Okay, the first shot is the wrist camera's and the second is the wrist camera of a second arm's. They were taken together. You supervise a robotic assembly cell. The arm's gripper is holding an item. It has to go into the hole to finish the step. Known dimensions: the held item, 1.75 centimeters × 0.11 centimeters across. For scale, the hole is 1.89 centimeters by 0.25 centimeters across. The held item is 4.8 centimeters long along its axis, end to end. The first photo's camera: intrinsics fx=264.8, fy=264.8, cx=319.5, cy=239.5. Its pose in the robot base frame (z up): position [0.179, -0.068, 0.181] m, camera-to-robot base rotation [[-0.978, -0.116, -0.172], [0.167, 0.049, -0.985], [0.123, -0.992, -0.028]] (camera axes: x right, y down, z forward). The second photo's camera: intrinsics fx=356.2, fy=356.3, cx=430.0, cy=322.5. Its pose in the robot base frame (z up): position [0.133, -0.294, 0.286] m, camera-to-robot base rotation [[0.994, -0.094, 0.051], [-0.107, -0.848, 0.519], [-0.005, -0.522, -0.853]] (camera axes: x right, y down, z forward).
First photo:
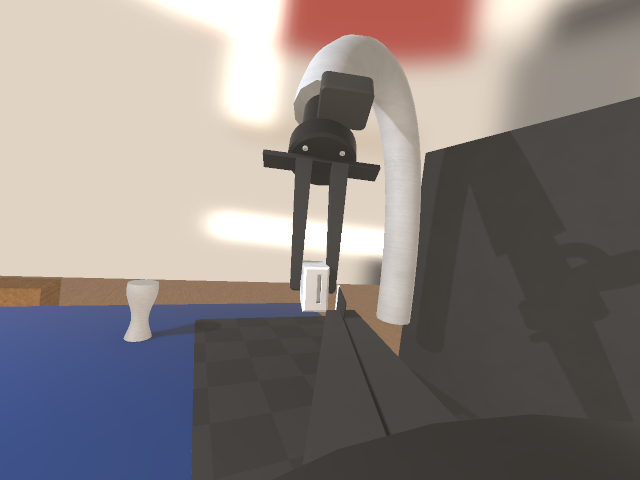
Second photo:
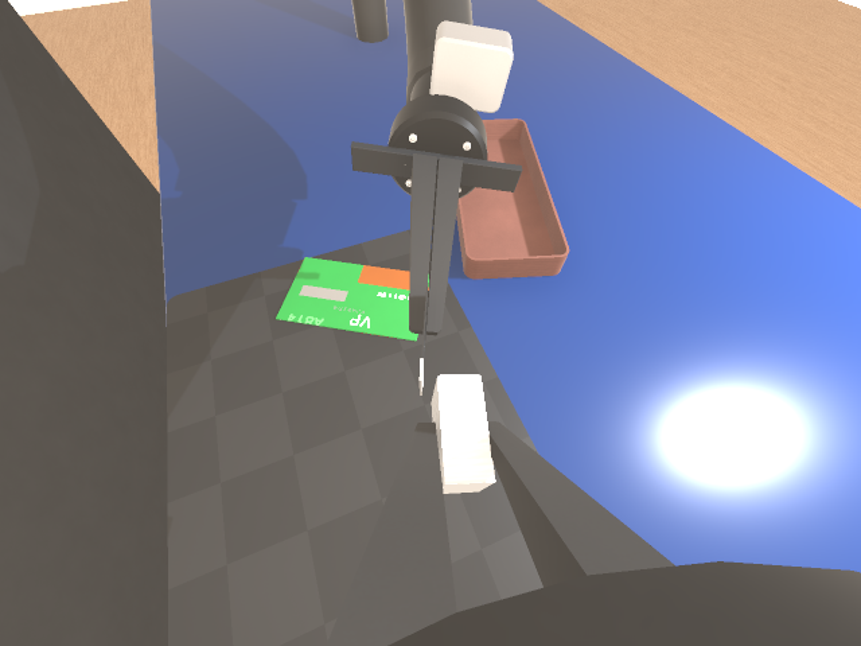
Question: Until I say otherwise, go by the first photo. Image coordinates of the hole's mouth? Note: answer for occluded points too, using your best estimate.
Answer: [319, 289]
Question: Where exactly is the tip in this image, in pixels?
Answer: [336, 296]
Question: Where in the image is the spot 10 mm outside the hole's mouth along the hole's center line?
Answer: [320, 292]
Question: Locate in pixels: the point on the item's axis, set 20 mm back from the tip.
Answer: [339, 305]
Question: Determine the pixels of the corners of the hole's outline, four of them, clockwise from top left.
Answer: [317, 274], [321, 274], [320, 303], [316, 303]
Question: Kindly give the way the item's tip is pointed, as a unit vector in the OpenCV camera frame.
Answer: [-0.01, -0.03, 1.00]
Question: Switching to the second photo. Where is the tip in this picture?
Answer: [420, 388]
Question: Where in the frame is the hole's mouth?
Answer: [449, 386]
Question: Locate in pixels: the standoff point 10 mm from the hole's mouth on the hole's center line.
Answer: [447, 364]
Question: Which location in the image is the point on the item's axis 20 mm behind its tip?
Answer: [423, 347]
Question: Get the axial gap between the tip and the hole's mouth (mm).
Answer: 1
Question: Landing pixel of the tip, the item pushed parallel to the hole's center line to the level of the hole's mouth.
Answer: [420, 391]
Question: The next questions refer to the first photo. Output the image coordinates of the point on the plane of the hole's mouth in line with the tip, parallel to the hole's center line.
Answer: [336, 296]
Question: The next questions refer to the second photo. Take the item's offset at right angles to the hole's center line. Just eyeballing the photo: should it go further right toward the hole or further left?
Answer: It should go further right.
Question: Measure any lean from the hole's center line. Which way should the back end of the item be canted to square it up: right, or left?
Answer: It should be canted left.
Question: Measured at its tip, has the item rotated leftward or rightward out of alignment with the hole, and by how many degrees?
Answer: Leftward, 6°
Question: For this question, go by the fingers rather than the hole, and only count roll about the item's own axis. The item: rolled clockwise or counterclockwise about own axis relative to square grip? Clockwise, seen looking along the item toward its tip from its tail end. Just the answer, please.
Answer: Clockwise
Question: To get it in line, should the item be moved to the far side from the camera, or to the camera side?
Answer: To the camera side, 3 mm.
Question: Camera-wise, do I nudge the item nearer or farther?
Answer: nearer
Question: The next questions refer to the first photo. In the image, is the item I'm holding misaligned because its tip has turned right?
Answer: Yes
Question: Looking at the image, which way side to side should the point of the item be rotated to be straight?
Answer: Left
